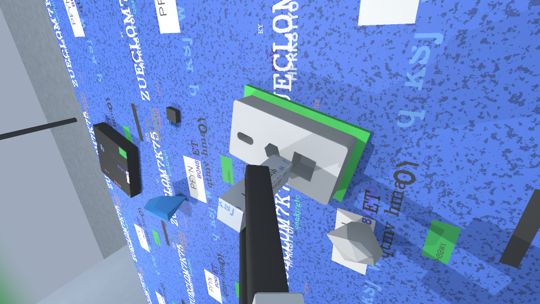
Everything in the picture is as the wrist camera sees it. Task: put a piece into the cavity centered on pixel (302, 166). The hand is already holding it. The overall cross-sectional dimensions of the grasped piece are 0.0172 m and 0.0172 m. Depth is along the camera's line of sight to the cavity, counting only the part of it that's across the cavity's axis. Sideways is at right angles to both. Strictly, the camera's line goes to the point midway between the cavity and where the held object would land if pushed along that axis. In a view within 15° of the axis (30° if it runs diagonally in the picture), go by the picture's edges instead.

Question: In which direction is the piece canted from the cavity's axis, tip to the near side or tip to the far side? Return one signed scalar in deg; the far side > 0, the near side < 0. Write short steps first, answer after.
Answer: If it were straight, the piece would be seen about 41° from end-on
It's seen about 39° from end-on
Its rear end leans 41 - 39 = 2° to the near side, so its tip points to the far side
Answer: 2
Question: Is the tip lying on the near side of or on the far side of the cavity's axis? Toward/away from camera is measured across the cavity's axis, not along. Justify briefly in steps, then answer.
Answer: Tip at (280, 168), cavity at (302, 166)
Gap along the axis ≈ 2.7 mm
Pushed straight in, it lands at (282, 166)
Its miss has a component of 15.2 px to the far side
Scale that way ≈ 1.01 px/mm
Offset = 15.2 / 1.01 = 15.0 mm
Answer: Far side
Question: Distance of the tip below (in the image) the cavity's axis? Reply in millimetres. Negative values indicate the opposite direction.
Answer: -9.8
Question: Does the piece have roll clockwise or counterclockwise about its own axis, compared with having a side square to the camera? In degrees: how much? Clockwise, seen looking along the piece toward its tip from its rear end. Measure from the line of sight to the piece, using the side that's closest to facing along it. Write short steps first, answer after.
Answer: Across its tip, its midline runs from (271, 163) to (290, 172)
Square to the camera, that would run from (273, 159) to (288, 176)
So it's rolled about 27° counterclockwise
Answer: 27° counterclockwise
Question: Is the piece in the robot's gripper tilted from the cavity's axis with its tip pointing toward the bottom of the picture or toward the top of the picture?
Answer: Up
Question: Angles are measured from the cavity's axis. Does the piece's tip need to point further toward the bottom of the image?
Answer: Yes
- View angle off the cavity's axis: 37°
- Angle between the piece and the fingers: 36°
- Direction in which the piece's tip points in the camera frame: [0.50, -0.38, 0.78]
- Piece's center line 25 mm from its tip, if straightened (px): (262, 182)
